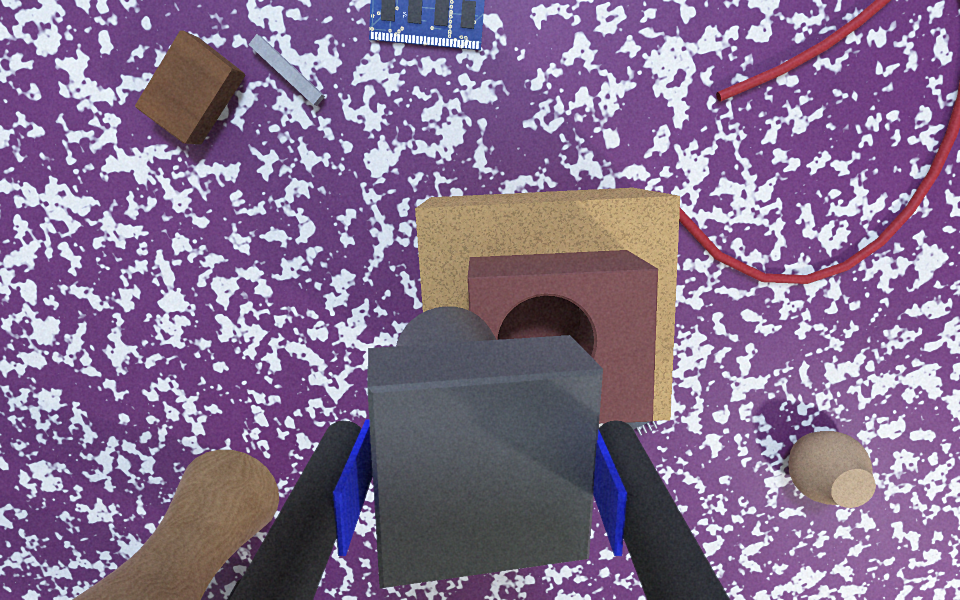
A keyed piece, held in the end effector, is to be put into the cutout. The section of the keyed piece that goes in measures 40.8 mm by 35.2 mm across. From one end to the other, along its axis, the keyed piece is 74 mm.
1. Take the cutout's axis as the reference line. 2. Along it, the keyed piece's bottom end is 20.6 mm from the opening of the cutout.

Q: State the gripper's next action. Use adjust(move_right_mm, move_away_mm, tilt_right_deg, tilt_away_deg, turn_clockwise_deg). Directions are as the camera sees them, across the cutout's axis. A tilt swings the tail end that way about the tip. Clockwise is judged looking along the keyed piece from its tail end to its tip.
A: adjust(36.2, 6.5, -10, -3, -3)
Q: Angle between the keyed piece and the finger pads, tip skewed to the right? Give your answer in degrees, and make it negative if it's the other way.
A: -11
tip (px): (446, 355)
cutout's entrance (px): (545, 343)
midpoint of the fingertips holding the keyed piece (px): (480, 445)
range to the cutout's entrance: 21.0 cm
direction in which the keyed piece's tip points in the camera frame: [-0.19, -0.28, 0.94]
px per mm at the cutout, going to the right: 2.6
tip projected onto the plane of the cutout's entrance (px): (449, 336)
